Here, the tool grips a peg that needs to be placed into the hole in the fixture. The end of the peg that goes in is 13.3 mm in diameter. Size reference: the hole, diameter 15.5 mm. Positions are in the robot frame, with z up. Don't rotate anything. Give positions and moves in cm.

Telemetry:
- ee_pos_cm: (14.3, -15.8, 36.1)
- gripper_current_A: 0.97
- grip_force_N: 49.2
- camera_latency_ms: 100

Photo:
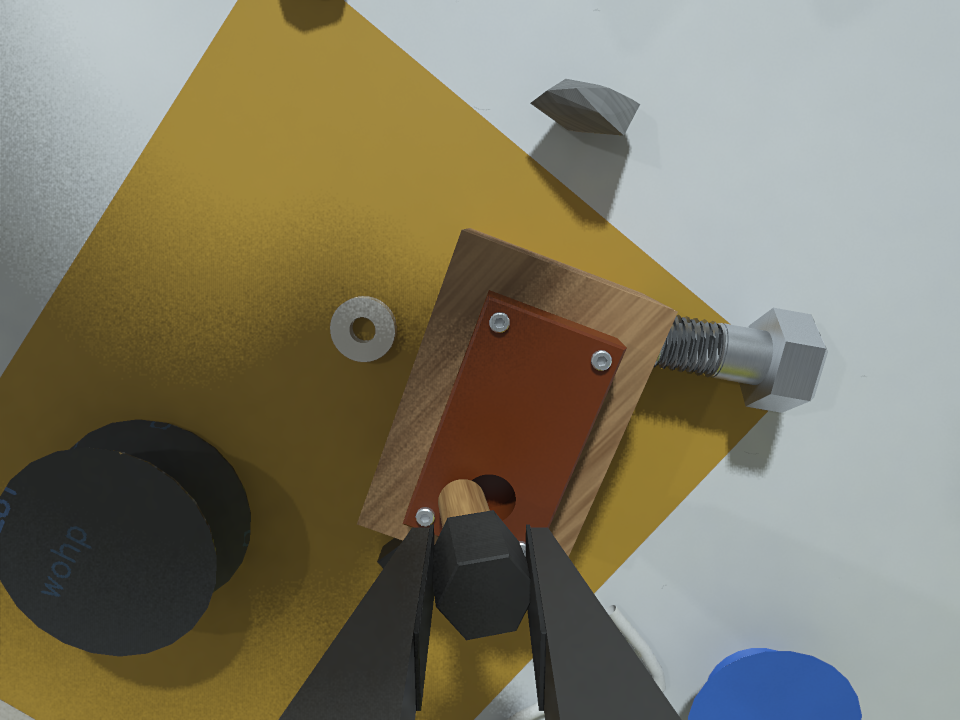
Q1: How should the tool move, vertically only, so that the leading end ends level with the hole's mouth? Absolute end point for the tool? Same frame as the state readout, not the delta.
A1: (14.3, -15.8, 35.7)
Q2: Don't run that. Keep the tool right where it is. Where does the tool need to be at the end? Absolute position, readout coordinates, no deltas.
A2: (14.3, -15.8, 36.1)
